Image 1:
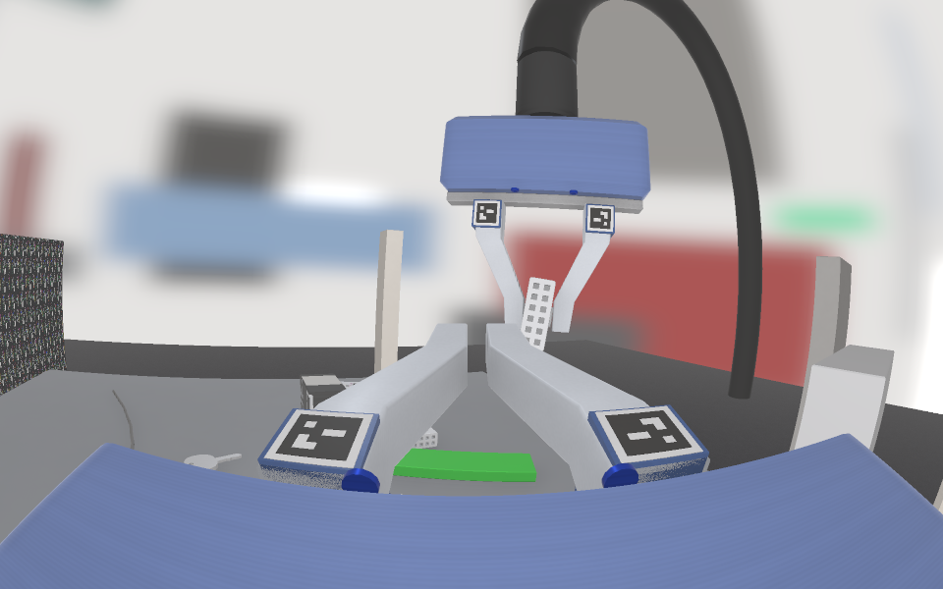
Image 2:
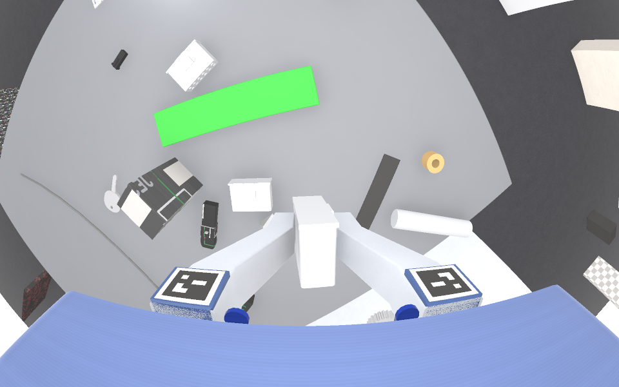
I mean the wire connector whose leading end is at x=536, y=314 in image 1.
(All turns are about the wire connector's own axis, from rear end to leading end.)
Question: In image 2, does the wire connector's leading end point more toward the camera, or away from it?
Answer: away

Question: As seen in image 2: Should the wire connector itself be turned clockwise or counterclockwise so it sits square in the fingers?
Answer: clockwise

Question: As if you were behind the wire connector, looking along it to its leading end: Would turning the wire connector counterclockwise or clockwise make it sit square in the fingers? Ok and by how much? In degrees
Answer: 6 deg clockwise
